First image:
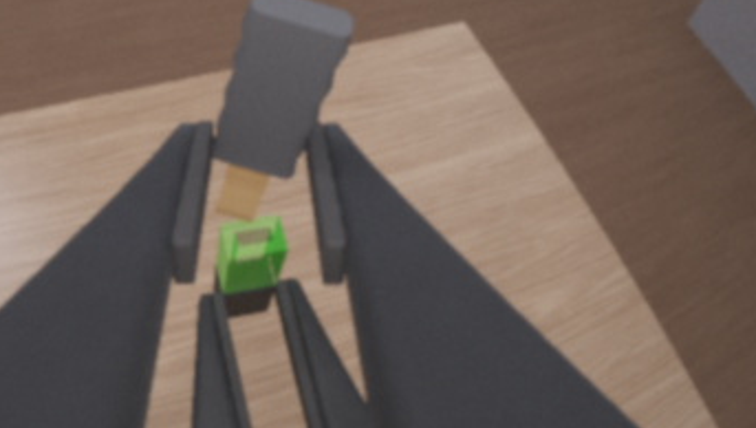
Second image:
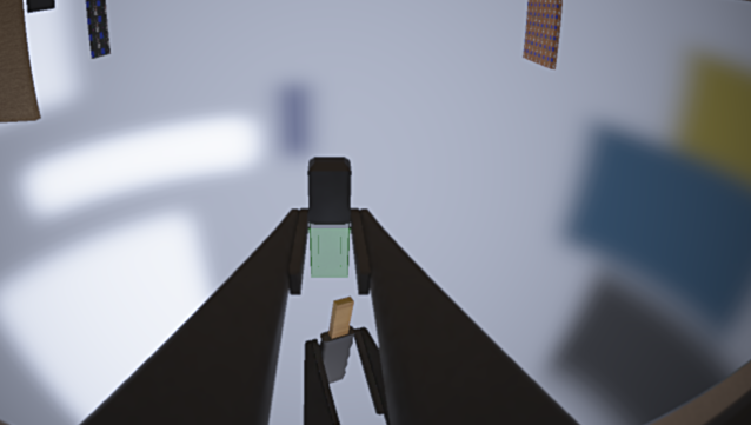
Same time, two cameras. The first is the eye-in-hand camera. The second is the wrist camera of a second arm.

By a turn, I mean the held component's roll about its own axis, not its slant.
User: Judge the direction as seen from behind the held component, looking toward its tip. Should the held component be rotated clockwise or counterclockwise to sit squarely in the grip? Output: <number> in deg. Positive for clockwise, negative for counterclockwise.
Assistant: -12
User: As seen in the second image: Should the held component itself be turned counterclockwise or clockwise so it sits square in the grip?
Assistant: clockwise
